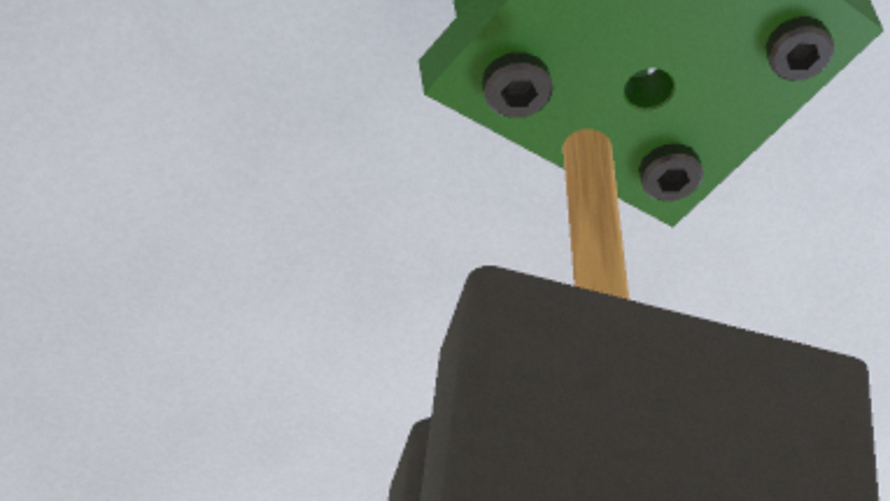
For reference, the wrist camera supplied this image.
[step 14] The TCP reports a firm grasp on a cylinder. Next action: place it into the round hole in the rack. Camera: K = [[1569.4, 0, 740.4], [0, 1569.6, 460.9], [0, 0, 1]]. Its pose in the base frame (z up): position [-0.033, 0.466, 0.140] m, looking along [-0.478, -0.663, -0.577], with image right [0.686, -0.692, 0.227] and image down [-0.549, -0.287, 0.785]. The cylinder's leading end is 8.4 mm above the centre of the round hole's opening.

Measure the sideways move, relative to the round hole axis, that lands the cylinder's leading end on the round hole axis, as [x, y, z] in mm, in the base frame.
[3.3, -6.2, 0.0]
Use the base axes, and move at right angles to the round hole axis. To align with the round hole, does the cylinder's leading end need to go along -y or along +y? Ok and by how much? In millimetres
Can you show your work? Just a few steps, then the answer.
Move right ≈ 6.4 mm, along [0.80, -0.60, 0.00]
Move to the far side ≈ 2.9 mm, along [-0.60, -0.80, 0.00]
y: 6.4 × -0.6 + 2.9 × -0.8 = -6.2 mm
Answer: 6.2 mm -y
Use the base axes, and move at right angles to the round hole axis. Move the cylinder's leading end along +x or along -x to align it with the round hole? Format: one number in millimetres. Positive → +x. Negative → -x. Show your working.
Move right ≈ 6.4 mm, along [0.80, -0.60, 0.00]
Move to the far side ≈ 2.9 mm, along [-0.60, -0.80, 0.00]
x: 6.4 × 0.8 + 2.9 × -0.6 = 3.4 mm
Answer: +3.4
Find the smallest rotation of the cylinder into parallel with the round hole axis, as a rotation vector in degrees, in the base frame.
[8, 1, 0]
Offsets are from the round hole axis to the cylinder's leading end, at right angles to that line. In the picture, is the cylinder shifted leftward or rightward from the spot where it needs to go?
It's shifted leftward.
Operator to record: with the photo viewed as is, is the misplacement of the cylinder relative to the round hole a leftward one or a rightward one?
Leftward
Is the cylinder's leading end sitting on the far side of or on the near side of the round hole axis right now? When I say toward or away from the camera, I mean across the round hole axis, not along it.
Near side
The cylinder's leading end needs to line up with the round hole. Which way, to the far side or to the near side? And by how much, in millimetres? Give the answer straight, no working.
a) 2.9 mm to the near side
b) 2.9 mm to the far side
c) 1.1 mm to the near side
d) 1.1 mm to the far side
b
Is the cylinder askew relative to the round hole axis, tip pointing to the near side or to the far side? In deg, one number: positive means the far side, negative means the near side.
+6
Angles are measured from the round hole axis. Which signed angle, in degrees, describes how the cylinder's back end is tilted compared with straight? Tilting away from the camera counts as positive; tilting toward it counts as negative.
-6°
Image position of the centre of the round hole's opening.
(649, 89)
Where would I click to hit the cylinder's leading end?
(587, 149)
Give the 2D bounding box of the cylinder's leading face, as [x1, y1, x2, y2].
[562, 129, 611, 168]
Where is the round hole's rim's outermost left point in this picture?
(625, 96)
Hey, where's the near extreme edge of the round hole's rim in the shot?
(644, 70)
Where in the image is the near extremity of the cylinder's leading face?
(581, 129)
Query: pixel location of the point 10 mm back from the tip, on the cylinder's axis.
(595, 228)
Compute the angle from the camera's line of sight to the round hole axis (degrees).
41
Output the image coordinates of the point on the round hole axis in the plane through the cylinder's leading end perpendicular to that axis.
(668, 154)
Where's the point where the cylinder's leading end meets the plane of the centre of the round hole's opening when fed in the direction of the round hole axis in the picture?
(570, 83)
